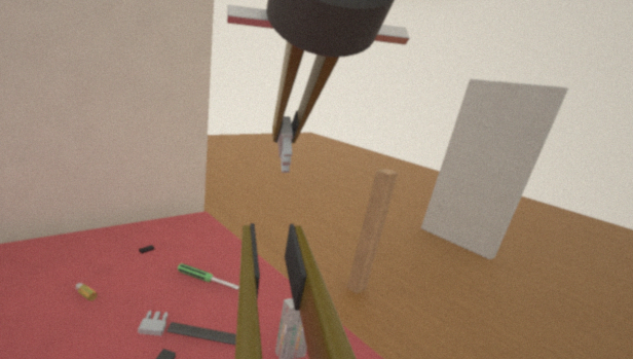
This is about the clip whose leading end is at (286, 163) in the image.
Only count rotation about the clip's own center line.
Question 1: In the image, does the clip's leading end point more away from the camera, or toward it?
toward
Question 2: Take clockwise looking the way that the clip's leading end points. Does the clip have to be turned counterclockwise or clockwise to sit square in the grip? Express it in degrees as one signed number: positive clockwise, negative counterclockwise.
-8
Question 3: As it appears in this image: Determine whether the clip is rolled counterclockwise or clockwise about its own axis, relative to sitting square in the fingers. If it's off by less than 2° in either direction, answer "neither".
counterclockwise
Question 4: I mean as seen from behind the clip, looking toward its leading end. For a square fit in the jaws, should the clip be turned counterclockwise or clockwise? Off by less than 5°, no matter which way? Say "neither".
counterclockwise
